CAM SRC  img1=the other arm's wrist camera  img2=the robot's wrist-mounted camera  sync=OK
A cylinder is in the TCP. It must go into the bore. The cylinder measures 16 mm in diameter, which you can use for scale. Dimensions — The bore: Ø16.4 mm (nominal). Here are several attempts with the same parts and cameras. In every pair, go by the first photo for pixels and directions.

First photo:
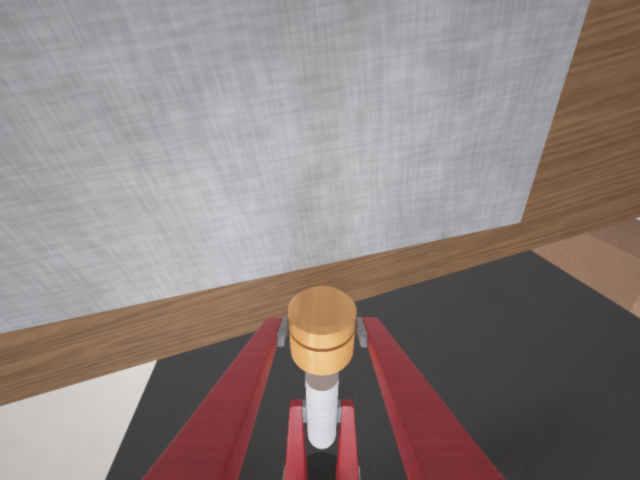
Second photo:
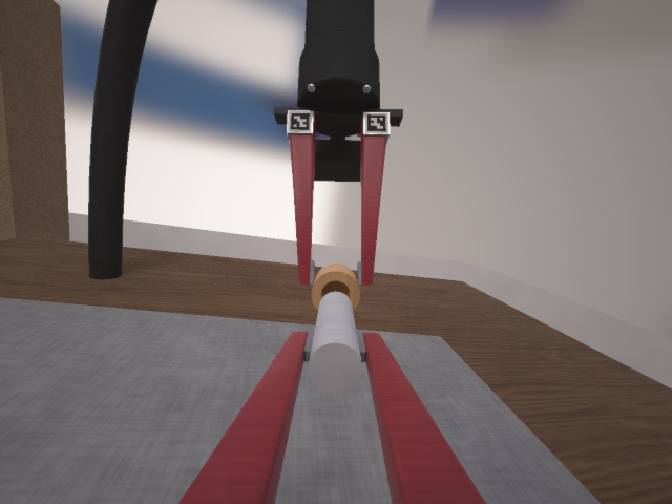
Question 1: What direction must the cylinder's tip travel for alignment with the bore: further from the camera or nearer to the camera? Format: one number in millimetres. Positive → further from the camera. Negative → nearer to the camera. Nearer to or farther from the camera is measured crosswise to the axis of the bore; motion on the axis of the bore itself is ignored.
0
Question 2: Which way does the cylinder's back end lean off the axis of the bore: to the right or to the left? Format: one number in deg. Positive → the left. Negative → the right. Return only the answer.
0
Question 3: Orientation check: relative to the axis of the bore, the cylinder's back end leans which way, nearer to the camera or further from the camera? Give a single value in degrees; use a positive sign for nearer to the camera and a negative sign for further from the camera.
0
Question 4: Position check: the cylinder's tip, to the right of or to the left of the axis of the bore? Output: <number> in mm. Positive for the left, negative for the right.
0
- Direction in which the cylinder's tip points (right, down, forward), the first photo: [0.00, -0.89, -0.46]

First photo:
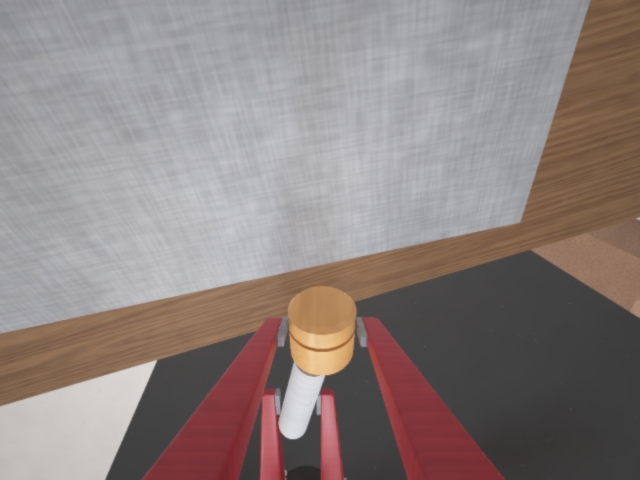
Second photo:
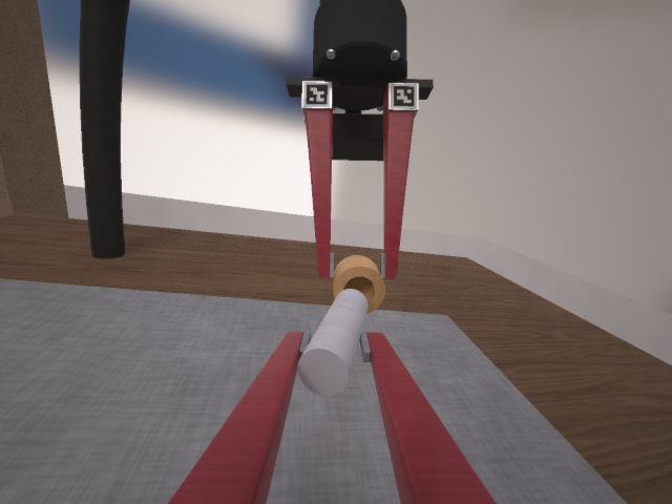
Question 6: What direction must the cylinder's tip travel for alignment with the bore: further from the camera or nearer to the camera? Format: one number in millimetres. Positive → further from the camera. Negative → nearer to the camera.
-2
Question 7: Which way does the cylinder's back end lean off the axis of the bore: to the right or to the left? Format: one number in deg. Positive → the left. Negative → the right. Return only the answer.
13
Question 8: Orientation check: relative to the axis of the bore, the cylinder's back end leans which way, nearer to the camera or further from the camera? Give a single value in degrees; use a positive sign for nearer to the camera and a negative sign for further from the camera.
1
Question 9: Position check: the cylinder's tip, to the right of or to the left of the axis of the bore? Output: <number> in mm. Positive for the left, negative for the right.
5
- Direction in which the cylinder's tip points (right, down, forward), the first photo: [0.22, -0.88, -0.43]

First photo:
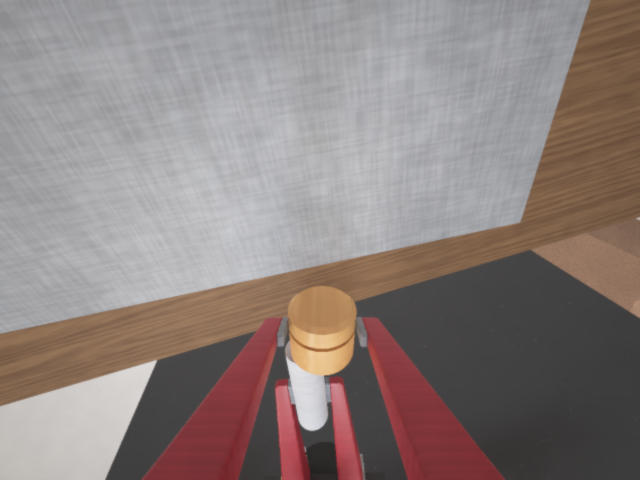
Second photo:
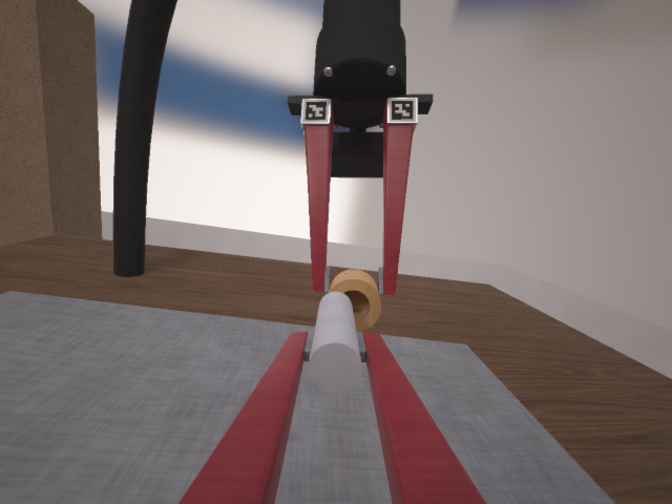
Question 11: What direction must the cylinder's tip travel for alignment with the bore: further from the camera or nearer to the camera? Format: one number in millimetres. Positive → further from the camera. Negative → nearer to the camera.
-1
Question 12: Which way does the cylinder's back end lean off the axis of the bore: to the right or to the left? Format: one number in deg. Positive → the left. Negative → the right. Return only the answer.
-4
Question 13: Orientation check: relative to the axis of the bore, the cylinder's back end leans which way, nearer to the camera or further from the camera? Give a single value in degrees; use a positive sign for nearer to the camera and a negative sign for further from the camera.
1
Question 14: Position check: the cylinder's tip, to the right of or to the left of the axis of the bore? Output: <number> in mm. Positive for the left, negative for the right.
8
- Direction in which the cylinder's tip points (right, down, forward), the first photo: [-0.07, -0.89, -0.45]

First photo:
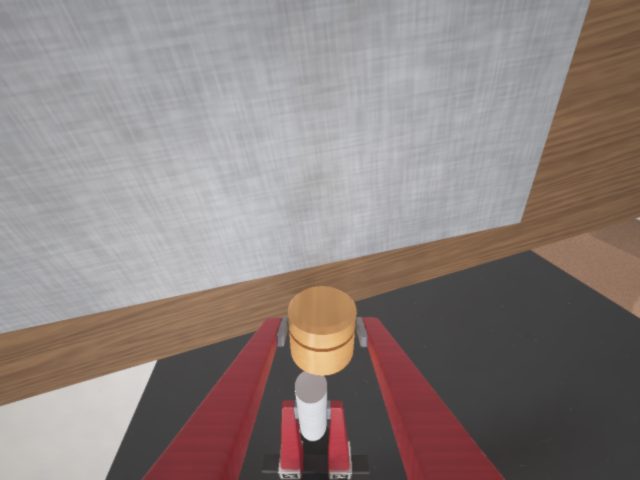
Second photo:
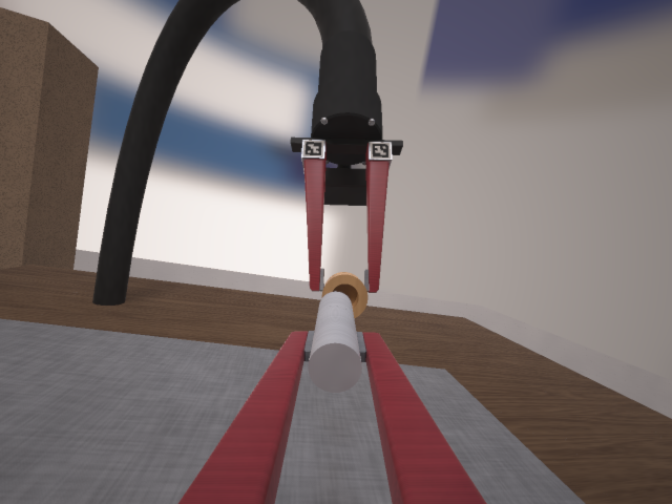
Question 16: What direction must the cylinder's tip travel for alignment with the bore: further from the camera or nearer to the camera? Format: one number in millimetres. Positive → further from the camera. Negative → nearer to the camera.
0
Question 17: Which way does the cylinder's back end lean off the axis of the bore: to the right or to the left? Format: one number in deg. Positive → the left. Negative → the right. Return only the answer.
0
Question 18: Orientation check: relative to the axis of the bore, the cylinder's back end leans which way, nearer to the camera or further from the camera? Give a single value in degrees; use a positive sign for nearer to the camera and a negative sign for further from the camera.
-9
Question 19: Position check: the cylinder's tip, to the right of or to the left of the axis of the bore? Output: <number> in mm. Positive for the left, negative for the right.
5
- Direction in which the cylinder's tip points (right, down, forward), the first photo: [0.00, -0.81, -0.59]

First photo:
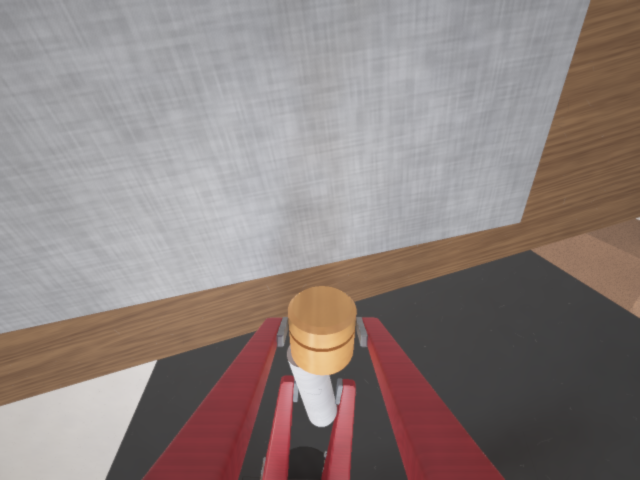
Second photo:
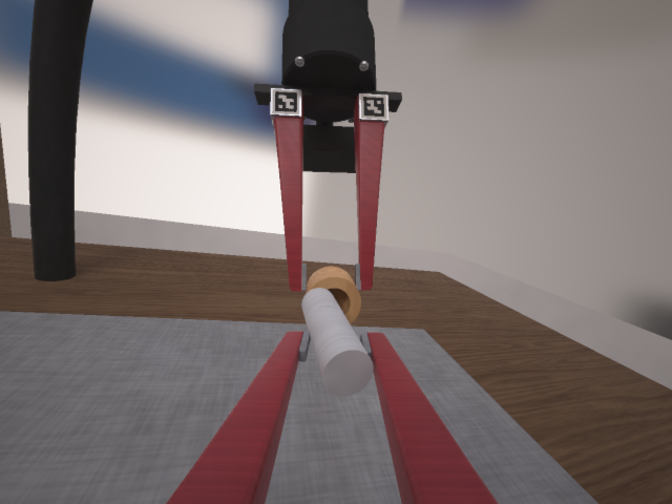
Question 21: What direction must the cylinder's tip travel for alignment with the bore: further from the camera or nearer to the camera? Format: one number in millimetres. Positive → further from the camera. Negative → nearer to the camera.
1
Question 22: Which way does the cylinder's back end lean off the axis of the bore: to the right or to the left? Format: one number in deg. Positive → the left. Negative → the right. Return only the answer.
-9
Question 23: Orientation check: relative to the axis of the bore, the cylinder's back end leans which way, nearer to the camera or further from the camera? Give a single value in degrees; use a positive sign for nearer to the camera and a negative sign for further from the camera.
-3
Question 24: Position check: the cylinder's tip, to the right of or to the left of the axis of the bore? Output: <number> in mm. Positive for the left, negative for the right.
8
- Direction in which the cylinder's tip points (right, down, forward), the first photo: [-0.16, -0.85, -0.50]

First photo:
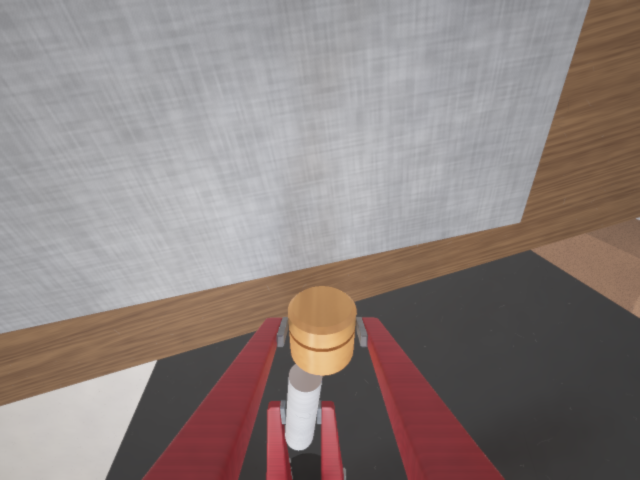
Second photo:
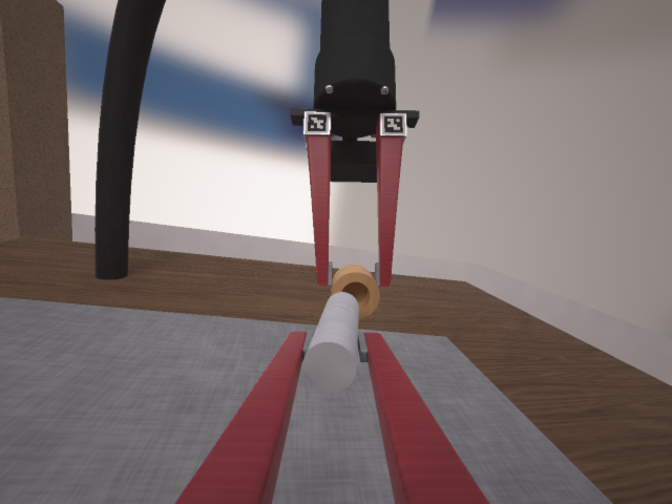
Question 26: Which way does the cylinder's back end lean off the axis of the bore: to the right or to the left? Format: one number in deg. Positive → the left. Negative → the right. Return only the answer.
6
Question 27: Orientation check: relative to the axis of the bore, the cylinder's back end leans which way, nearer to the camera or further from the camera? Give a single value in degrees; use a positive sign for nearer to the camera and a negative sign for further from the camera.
0
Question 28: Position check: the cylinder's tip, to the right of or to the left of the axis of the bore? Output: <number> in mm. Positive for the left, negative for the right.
8
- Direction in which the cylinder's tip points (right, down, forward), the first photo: [0.10, -0.89, -0.45]
